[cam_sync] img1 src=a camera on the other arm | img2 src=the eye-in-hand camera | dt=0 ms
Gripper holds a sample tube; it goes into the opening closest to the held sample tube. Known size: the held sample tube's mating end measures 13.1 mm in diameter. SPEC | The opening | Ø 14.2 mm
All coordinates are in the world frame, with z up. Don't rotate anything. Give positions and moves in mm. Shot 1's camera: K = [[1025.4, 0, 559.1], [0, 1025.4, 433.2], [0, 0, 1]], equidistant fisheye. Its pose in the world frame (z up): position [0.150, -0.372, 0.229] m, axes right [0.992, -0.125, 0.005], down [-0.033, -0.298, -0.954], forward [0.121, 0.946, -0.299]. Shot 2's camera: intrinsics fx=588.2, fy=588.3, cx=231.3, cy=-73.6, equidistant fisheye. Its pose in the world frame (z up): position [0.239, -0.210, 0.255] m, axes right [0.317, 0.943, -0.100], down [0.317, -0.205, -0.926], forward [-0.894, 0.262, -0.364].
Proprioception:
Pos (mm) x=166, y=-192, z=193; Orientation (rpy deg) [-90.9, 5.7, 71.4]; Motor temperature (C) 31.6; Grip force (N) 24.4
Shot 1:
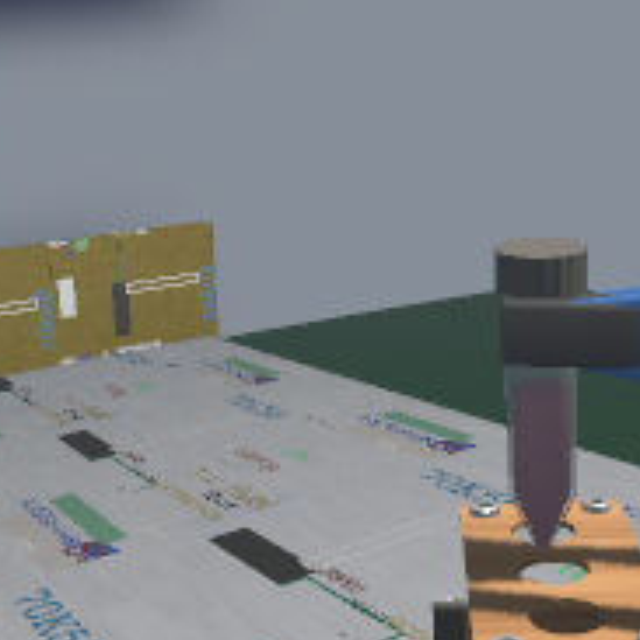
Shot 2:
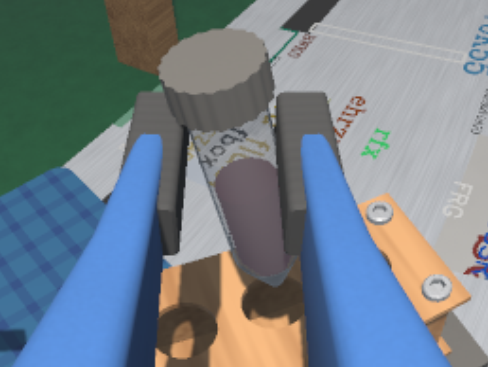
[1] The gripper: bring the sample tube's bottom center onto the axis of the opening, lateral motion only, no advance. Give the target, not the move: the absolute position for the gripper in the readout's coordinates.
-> x=168, y=-193, z=193
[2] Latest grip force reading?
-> 24.4 N
